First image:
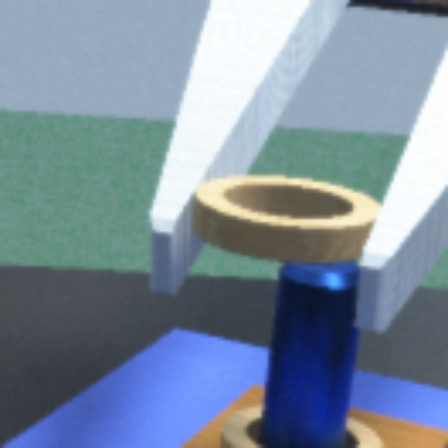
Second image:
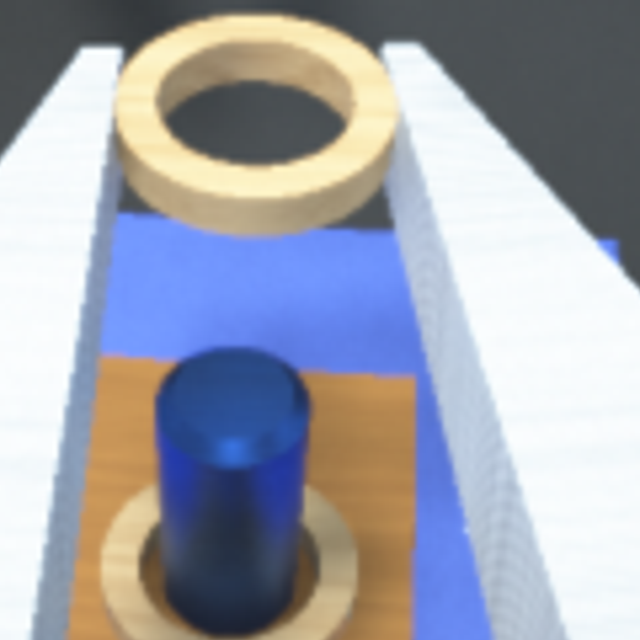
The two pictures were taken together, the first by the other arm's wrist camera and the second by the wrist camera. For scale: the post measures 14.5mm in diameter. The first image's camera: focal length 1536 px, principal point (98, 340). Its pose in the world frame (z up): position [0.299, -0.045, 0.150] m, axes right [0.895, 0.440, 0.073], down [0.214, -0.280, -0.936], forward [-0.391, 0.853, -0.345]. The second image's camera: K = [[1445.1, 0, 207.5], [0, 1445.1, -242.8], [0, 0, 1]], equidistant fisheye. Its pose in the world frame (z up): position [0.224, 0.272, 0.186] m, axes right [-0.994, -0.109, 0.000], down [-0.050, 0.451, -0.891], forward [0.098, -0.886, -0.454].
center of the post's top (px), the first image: (324, 263)
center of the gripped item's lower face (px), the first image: (284, 236)
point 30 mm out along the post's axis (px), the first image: (348, 82)
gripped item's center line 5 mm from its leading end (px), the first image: (288, 203)
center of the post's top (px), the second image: (233, 393)
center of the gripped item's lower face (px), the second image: (254, 141)
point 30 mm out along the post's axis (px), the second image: (237, 158)
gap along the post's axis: 10.2 mm
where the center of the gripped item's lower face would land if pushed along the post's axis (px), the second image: (252, 214)
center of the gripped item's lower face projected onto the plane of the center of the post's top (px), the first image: (276, 300)

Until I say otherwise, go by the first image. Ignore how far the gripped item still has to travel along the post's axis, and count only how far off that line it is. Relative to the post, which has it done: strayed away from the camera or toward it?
toward

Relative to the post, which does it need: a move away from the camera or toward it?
away

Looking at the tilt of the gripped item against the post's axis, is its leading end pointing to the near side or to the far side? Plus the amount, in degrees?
far side, 0.4 deg
